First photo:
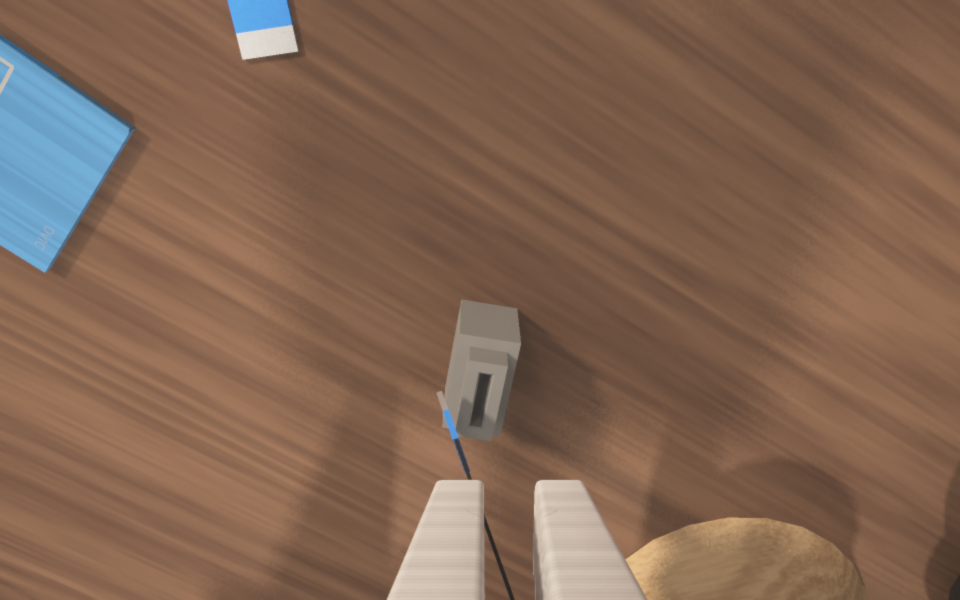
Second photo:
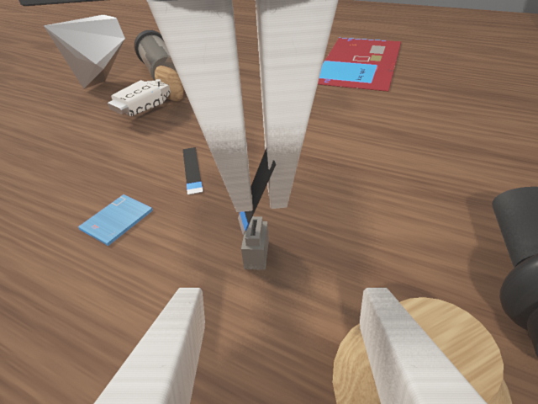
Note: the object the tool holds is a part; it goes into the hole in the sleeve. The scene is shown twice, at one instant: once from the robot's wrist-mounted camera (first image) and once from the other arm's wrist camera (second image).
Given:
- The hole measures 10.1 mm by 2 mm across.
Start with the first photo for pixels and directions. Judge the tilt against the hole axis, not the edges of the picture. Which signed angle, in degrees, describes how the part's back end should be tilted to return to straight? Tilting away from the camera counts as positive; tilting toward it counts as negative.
-16°
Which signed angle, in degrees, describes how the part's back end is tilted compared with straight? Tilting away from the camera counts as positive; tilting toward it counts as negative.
+16°
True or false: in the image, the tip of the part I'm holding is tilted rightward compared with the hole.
False
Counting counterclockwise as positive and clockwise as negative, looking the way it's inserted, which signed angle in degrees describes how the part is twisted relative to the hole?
24°
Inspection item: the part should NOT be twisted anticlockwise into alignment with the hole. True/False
True
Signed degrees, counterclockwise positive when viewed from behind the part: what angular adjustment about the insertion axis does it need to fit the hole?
-24
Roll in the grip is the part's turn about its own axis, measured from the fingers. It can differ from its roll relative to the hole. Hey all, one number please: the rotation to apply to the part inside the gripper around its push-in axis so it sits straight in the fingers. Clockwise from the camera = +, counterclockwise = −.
12°
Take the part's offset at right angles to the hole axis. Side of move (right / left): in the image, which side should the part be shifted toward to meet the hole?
Right
